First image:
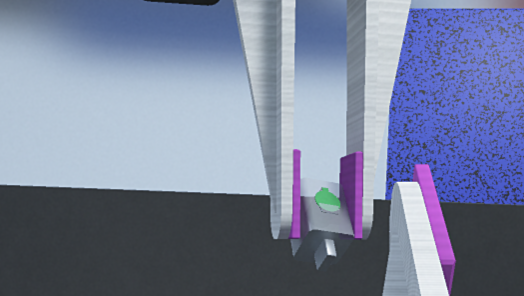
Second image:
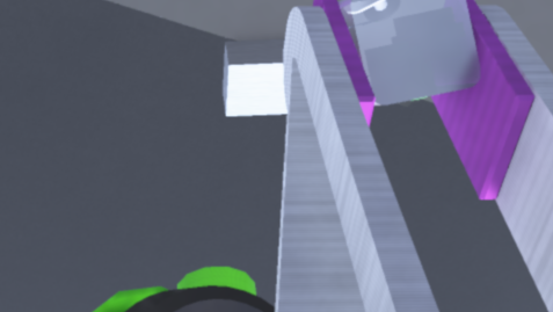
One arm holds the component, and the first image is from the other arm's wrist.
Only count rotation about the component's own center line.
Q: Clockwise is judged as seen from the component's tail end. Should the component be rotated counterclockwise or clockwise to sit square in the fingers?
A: clockwise
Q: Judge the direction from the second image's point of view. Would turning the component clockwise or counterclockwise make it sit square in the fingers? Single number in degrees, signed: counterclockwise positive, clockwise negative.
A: -11
